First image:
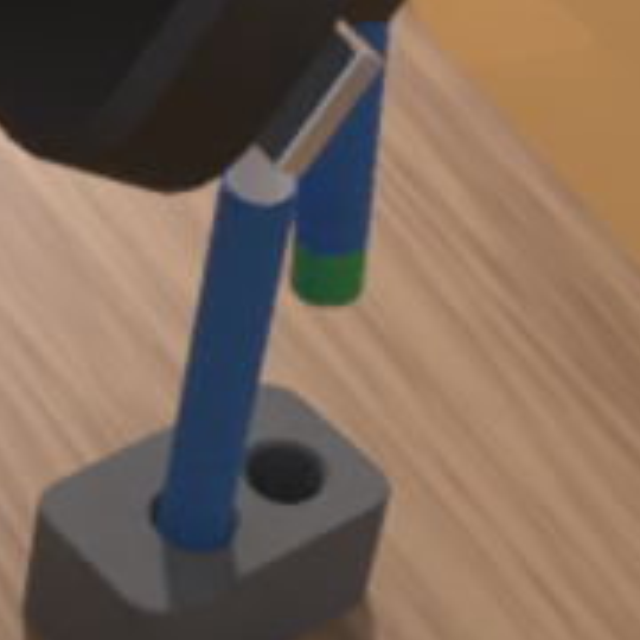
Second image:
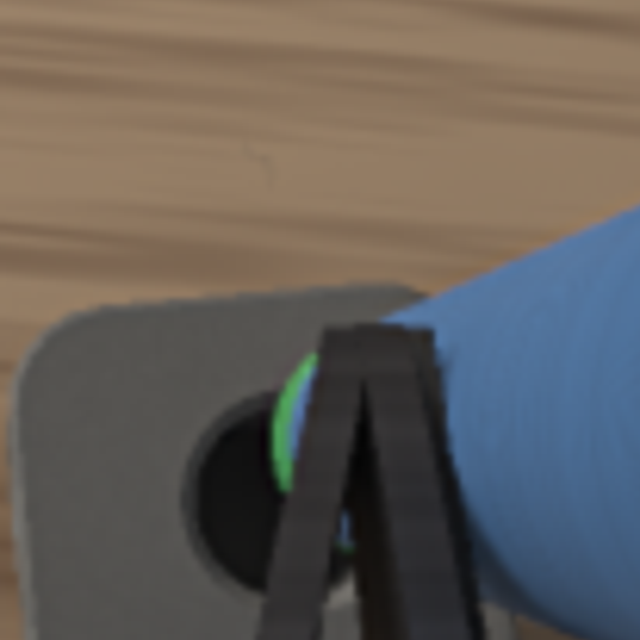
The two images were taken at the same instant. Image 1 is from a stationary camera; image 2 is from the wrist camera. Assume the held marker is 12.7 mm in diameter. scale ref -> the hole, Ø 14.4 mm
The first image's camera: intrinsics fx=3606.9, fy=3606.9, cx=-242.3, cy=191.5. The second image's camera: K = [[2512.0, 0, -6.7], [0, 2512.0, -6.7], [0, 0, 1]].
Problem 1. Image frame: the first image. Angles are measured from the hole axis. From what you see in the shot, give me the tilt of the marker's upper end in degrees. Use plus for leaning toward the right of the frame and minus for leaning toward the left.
-5°

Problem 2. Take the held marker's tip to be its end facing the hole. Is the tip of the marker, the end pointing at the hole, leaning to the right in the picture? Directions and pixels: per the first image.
Yes

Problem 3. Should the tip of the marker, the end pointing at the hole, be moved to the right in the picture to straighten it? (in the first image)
No

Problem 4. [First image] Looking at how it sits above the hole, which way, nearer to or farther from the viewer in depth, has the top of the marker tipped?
Toward the viewer

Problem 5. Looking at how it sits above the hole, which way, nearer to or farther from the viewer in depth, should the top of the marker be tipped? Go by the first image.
Away from the viewer
